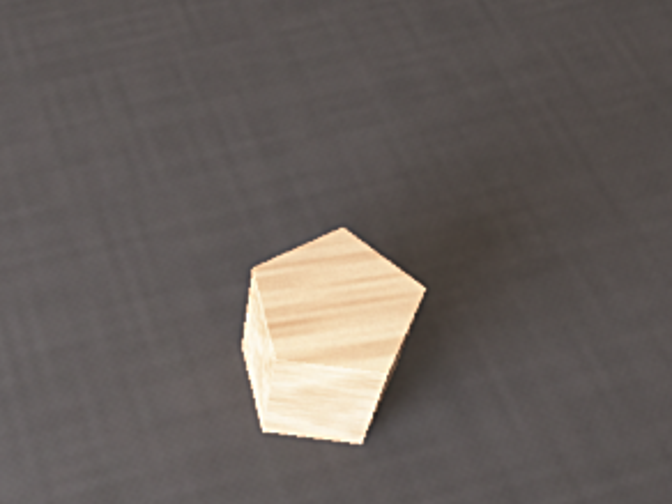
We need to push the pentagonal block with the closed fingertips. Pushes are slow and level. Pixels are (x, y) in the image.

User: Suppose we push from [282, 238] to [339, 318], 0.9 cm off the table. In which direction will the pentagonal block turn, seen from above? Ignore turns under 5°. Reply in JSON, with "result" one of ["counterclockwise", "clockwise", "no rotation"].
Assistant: {"result": "clockwise"}
